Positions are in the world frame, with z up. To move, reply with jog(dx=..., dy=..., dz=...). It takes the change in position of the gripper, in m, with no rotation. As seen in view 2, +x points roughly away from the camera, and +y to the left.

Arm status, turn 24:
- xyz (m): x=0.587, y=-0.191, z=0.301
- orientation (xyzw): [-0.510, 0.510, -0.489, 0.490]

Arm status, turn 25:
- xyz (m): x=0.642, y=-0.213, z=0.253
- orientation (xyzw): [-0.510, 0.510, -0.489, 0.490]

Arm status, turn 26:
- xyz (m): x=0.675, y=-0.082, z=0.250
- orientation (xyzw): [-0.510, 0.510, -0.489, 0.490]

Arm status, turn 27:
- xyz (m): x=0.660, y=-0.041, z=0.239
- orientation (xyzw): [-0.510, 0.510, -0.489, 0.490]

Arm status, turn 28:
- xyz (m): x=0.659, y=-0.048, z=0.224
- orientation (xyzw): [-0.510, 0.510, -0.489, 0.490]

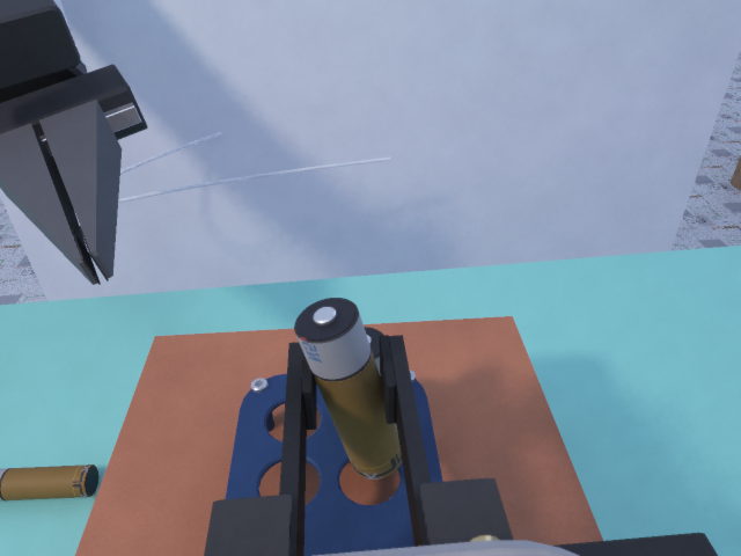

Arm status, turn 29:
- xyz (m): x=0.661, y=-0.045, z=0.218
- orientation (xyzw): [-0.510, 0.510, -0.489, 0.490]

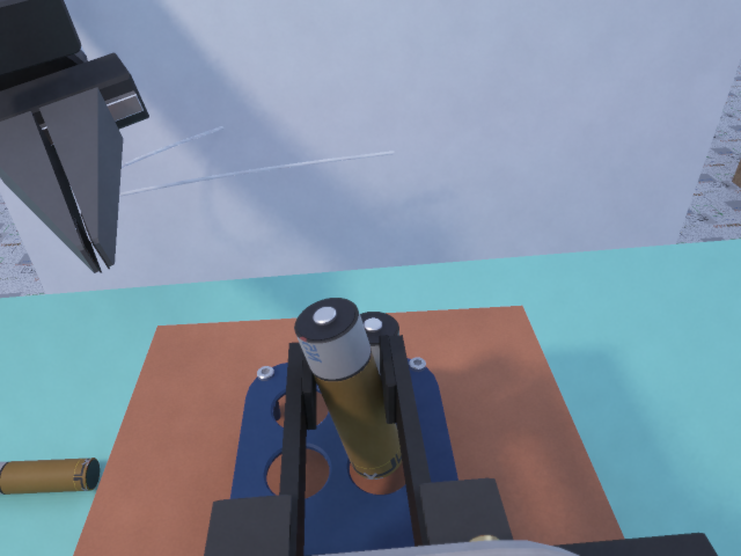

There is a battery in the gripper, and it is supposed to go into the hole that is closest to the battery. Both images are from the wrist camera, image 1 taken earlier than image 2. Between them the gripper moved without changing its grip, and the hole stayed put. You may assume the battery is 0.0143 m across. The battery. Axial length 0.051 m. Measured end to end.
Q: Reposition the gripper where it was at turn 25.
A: jog(dx=-0.019, dy=-0.168, dz=0.035)
